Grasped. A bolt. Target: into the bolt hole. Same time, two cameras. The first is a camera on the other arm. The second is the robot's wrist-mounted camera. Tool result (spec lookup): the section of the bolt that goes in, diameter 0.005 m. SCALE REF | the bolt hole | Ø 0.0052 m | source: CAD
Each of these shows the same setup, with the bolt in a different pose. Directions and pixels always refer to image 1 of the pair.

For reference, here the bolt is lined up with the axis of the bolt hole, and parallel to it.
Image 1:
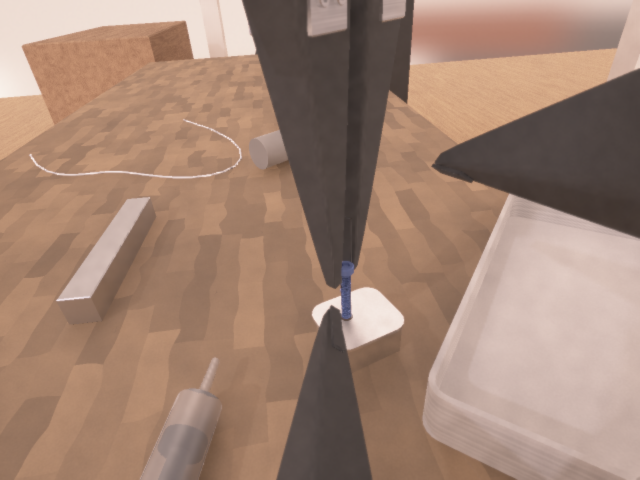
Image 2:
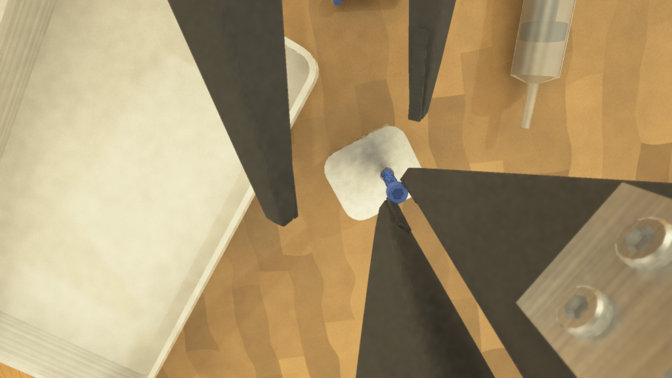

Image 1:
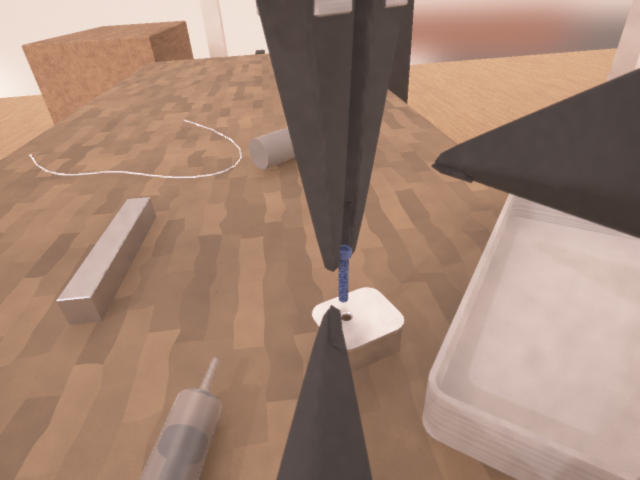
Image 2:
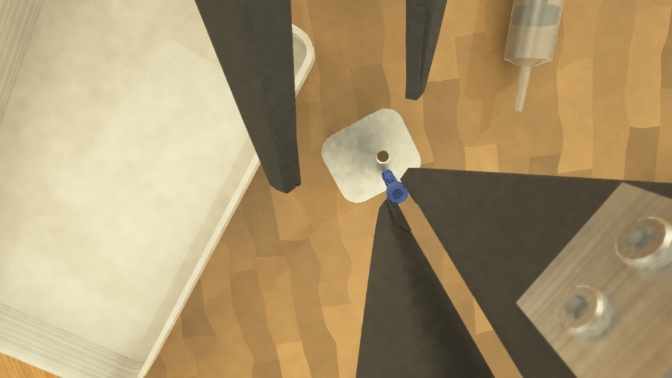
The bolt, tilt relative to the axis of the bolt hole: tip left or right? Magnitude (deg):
1° left

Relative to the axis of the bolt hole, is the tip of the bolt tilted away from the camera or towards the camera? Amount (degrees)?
0°

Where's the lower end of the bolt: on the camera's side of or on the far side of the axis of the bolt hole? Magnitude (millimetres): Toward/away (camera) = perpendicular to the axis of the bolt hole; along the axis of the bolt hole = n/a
7.1 mm to the far side

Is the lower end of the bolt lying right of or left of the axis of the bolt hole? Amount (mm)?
1.3 mm left
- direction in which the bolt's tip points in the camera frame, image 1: [0.03, 0.84, 0.55]

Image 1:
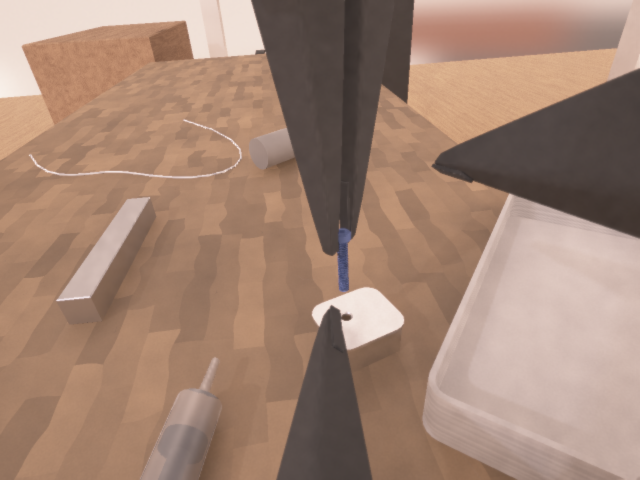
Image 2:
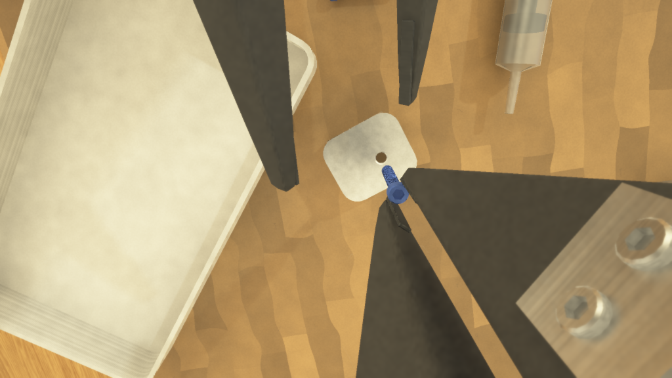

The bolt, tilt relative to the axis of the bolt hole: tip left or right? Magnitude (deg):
0°

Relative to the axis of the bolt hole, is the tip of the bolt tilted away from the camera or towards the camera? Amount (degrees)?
4° towards

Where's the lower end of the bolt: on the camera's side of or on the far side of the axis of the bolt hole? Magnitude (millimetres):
2.7 mm to the far side

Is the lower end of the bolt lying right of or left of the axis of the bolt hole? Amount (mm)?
0.9 mm left
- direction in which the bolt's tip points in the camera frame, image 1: [0.06, 0.87, 0.48]

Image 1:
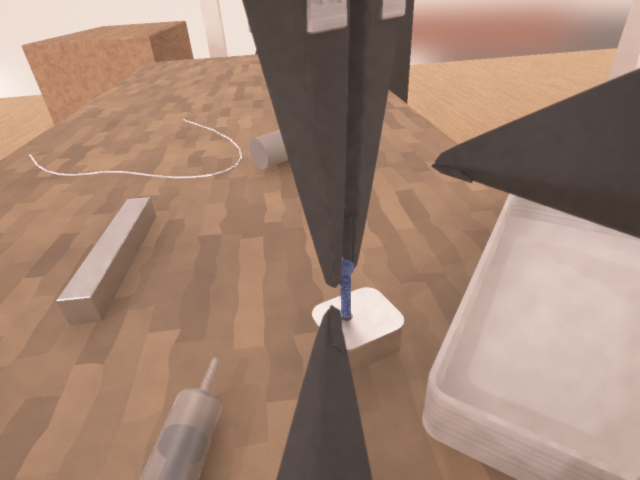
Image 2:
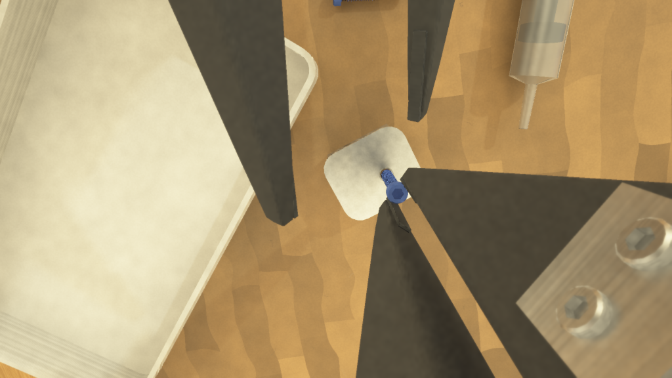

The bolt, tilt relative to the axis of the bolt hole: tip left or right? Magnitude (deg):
0°

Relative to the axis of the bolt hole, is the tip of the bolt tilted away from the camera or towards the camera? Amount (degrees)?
0°

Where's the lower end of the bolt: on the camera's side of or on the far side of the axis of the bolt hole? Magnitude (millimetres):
0.1 mm to the camera's side

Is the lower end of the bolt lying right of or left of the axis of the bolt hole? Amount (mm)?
0.1 mm left
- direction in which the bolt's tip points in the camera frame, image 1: [0.06, 0.83, 0.55]
